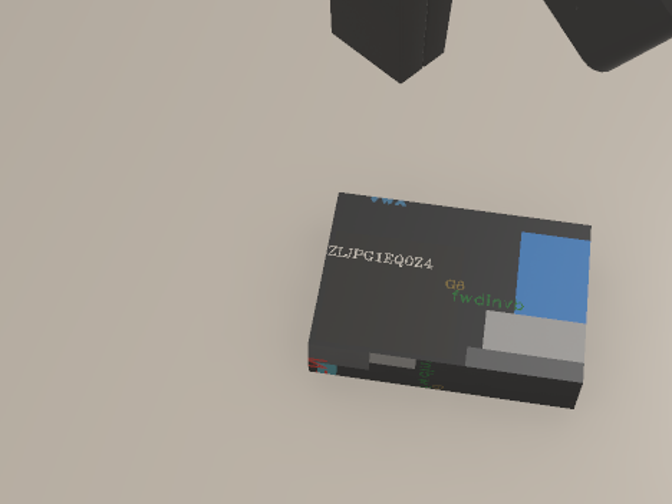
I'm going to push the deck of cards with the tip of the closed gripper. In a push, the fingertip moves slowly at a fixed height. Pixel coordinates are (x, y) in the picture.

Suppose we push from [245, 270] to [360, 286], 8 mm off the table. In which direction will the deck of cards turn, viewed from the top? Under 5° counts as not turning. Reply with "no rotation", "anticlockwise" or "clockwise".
no rotation
